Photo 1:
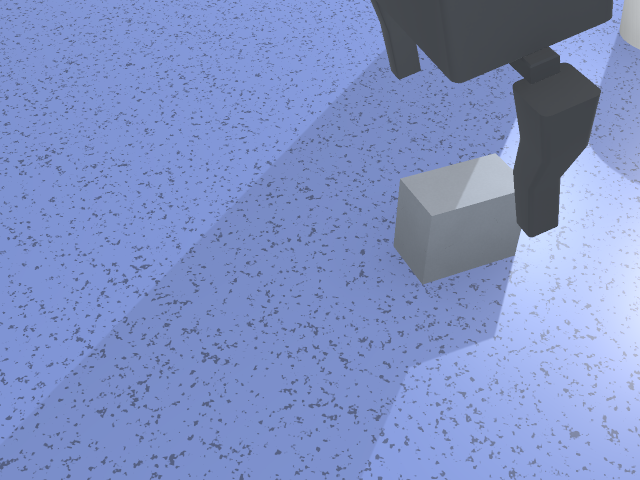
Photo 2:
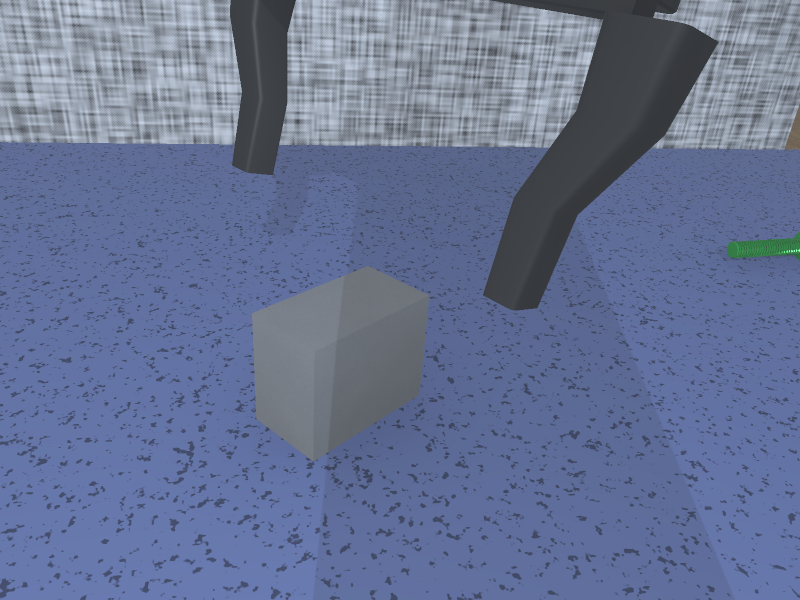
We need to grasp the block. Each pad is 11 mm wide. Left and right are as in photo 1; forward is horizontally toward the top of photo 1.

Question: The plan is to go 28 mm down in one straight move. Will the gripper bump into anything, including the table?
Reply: No.
